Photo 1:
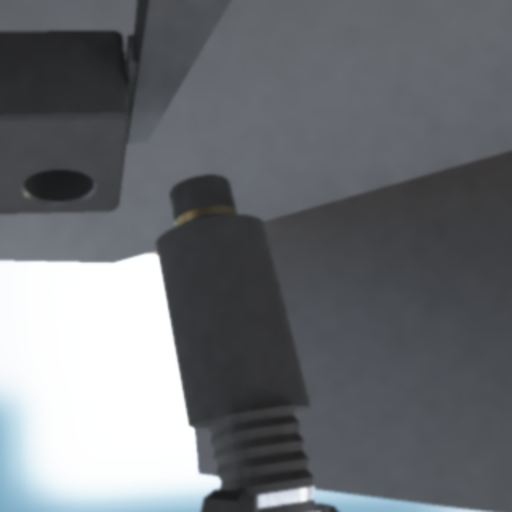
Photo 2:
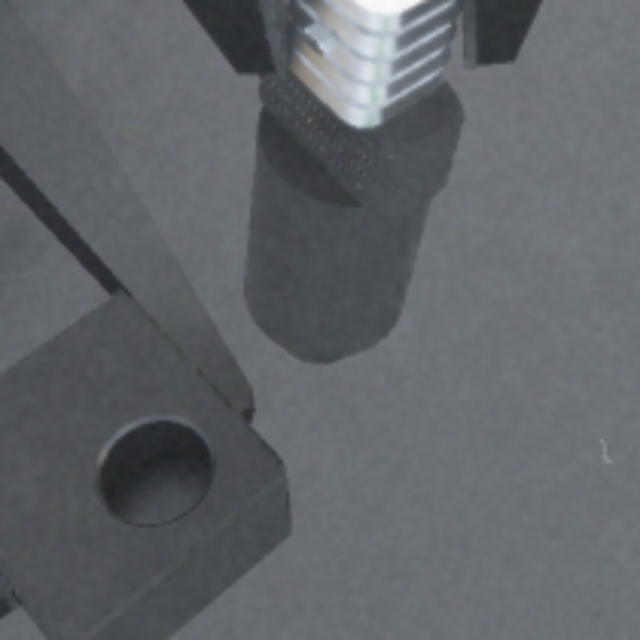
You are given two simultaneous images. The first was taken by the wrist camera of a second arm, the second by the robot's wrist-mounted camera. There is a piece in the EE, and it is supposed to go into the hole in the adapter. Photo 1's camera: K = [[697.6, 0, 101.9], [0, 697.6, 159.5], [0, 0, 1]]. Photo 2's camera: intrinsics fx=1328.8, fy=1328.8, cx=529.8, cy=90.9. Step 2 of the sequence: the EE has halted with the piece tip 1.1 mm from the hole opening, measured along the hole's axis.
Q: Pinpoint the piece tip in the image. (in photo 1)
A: (199, 187)
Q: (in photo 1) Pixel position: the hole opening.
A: (59, 188)
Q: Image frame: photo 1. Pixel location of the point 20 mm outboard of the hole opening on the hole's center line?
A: (60, 295)
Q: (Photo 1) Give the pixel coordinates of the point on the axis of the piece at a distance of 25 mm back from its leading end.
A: (229, 326)
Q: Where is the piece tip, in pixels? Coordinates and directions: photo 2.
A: (318, 326)
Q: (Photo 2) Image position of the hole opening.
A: (155, 469)
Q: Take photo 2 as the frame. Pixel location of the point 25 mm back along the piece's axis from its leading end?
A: (339, 210)
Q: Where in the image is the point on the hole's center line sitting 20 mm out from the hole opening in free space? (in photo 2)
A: (130, 387)
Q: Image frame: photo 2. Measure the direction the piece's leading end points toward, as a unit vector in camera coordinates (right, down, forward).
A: [-0.21, 0.64, 0.74]
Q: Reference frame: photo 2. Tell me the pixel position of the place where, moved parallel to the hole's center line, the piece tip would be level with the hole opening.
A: (319, 331)
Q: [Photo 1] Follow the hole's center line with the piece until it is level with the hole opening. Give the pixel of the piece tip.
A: (198, 181)
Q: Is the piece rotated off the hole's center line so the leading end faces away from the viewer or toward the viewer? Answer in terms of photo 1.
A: toward
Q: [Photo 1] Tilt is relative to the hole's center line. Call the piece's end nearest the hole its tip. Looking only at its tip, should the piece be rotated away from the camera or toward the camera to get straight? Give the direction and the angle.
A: Away from the camera, 4.8°
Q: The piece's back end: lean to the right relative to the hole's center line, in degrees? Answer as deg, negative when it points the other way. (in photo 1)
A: 5.0
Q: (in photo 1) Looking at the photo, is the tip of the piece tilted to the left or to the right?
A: To the left.
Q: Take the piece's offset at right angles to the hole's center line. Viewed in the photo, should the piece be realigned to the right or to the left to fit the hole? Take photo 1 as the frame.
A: Left
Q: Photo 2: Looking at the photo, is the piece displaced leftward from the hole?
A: No
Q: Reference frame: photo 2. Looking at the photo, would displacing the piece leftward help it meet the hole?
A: Yes
